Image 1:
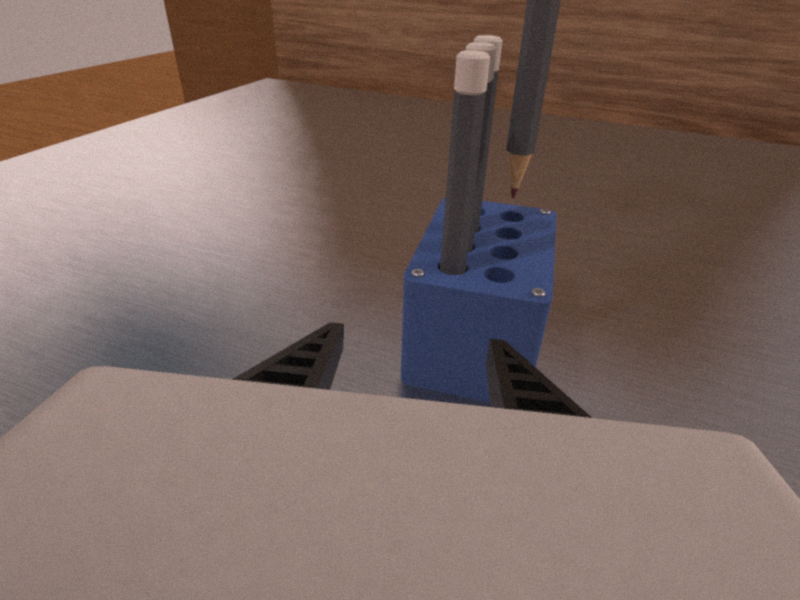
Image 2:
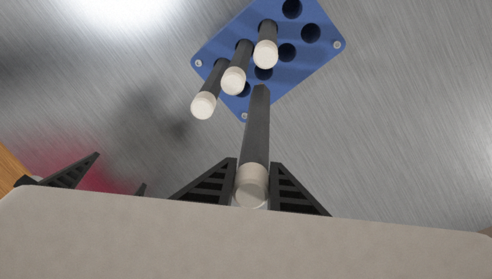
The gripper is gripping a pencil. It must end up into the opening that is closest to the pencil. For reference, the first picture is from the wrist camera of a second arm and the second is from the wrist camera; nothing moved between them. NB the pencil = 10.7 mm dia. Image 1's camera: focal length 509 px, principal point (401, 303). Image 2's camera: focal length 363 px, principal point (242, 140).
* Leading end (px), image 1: (512, 197)
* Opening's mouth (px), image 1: (503, 252)
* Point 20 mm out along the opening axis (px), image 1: (510, 209)
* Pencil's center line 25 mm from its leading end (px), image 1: (522, 135)
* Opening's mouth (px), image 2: (263, 71)
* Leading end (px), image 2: (261, 83)
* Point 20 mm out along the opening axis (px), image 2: (262, 79)
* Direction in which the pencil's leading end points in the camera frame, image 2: [0.08, -0.42, 0.90]
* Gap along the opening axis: 25 mm
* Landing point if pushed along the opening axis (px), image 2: (262, 72)
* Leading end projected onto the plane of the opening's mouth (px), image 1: (504, 253)
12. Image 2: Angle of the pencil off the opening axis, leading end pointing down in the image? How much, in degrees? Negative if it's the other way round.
0
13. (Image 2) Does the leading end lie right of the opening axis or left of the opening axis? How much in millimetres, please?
0 mm
